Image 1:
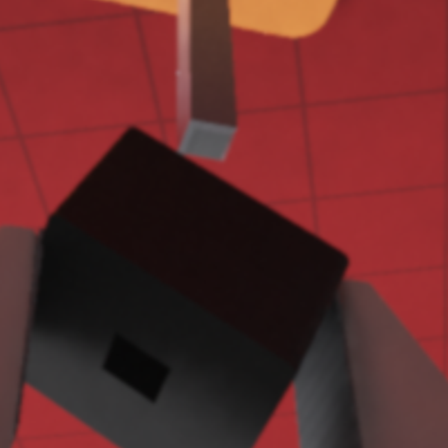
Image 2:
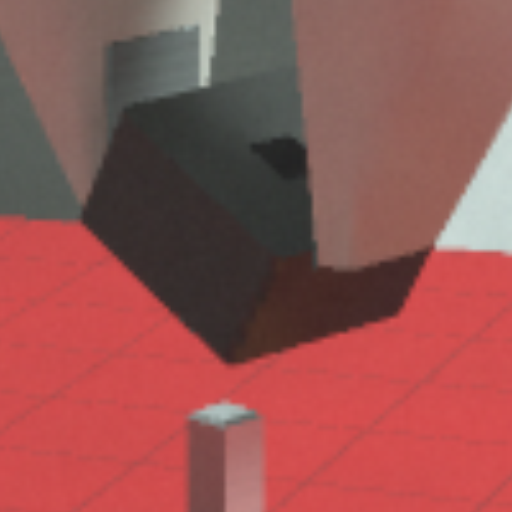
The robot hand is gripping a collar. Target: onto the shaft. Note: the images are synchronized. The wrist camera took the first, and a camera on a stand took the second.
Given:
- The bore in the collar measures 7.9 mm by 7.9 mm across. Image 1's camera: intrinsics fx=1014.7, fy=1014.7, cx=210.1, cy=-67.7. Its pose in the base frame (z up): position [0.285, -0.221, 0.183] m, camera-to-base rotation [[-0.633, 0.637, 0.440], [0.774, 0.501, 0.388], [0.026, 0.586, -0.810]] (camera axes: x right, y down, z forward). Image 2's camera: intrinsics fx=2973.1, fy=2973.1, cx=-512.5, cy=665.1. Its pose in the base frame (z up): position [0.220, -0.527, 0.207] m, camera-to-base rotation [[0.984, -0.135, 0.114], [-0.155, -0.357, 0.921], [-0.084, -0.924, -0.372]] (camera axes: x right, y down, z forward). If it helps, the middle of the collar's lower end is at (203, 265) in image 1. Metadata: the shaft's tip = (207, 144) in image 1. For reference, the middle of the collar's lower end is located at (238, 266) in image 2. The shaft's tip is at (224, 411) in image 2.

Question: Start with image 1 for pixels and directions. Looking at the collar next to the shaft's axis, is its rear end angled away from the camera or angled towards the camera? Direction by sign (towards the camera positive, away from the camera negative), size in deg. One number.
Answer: 10
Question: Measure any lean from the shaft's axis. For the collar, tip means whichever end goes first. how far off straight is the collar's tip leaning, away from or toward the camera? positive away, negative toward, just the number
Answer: +10°
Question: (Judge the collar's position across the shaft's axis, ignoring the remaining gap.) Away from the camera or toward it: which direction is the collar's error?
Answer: Away from the camera.
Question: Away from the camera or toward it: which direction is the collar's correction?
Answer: Toward the camera.
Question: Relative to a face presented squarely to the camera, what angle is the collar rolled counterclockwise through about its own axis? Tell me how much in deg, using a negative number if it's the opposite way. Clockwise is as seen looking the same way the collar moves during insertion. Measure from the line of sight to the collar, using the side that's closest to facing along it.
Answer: 6
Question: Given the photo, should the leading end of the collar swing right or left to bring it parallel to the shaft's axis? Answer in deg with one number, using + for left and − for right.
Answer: 27
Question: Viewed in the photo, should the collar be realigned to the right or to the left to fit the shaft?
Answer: Right
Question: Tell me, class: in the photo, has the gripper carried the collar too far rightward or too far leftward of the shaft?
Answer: It has carried it too far leftward.
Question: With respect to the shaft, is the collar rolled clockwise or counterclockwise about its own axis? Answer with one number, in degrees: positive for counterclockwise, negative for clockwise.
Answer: 0
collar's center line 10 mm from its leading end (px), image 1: (169, 317)
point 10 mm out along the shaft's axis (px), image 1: (209, 196)
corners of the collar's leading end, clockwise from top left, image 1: (129, 120), (354, 256), (270, 399), (77, 272)
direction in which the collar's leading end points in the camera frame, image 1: [0.43, -0.41, 0.80]
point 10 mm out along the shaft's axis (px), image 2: (225, 342)
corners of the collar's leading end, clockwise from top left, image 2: (73, 217), (248, 171), (404, 315), (227, 369)
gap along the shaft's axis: 20.6 mm
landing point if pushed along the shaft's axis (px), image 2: (237, 409)
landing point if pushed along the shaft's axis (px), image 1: (200, 151)
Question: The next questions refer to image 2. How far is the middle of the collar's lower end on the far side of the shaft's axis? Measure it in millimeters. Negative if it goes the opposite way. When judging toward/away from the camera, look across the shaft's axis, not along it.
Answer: 0.7
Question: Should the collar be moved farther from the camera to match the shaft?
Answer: No
